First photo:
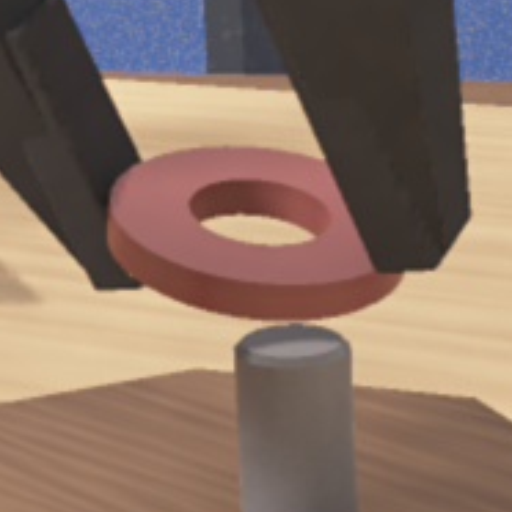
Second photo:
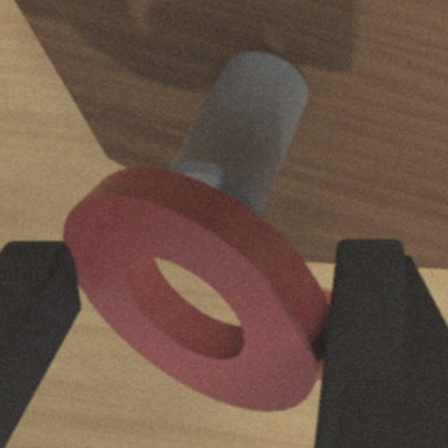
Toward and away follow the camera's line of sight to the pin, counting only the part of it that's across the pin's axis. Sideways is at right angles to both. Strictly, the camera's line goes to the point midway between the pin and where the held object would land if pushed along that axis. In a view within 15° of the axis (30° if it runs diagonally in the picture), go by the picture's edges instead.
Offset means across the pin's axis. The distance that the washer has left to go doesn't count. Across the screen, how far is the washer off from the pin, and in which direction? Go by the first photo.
3.2 mm to the left
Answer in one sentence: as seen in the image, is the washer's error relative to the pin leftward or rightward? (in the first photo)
Its error is leftward.
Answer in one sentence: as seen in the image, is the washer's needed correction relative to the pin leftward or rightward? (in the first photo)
Its needed correction is rightward.
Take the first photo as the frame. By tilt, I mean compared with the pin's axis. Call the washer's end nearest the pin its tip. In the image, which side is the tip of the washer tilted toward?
Left
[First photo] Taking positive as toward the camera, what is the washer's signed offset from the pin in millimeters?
-1.7 mm
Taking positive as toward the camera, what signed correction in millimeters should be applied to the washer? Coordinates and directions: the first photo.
+1.7 mm
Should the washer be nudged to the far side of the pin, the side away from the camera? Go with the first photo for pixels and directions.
No
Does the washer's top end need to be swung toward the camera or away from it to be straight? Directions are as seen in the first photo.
The top end needs to be swung away from the camera.
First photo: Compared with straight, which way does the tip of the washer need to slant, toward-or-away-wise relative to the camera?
Toward the camera
